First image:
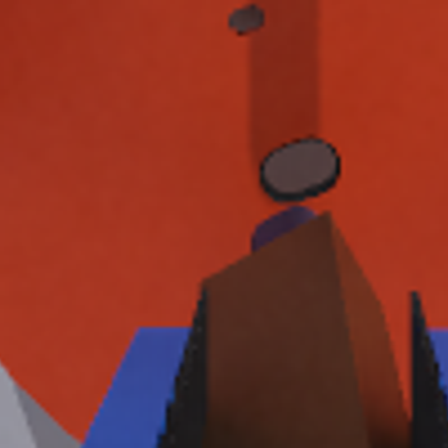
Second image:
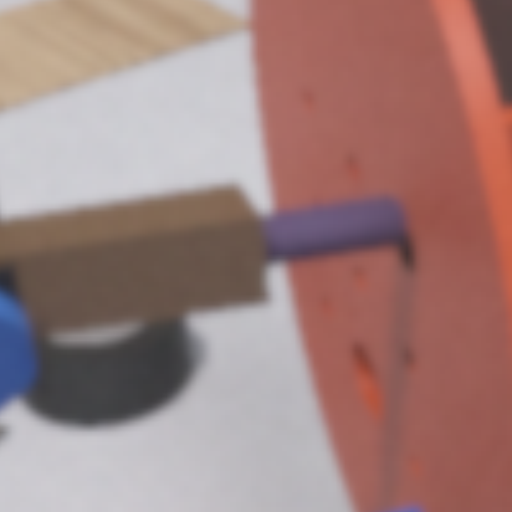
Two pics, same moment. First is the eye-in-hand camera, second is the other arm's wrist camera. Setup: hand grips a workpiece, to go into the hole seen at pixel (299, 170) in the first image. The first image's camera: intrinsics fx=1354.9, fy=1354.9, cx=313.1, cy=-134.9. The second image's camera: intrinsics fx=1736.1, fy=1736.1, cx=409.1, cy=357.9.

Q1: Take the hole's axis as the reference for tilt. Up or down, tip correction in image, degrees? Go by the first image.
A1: Down 2°
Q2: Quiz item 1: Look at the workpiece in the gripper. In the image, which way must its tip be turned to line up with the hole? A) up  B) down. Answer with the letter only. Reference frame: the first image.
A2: B
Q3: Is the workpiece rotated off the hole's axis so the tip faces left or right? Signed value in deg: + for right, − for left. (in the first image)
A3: -2
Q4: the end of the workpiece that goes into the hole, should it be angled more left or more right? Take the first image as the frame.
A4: right
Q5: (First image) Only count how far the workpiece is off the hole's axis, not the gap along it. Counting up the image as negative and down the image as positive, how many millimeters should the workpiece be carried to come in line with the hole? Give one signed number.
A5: -7 mm
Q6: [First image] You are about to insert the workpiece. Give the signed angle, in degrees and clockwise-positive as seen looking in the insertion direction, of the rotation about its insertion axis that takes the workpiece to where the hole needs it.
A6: +10°
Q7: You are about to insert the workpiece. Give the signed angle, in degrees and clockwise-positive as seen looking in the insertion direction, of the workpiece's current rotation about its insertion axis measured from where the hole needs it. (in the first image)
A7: -10°
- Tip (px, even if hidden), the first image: (286, 233)
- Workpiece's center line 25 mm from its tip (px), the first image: (293, 315)
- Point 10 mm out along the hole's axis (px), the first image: (300, 192)
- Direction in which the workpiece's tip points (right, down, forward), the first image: [-0.05, -0.05, 1.00]
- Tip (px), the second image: (399, 219)
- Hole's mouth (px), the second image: (404, 243)
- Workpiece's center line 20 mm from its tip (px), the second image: (247, 242)
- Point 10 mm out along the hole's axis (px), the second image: (332, 258)
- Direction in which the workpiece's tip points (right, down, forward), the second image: [0.95, -0.16, 0.25]
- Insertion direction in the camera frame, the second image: [0.95, -0.21, 0.24]
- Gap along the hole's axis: 0.2 cm
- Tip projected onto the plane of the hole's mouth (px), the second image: (411, 217)
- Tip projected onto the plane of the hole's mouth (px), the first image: (286, 229)
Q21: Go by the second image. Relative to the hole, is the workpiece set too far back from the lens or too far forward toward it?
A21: Too far forward toward the lens, 6 mm.
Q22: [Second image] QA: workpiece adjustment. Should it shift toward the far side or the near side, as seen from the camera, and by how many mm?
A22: Far side, 6 mm
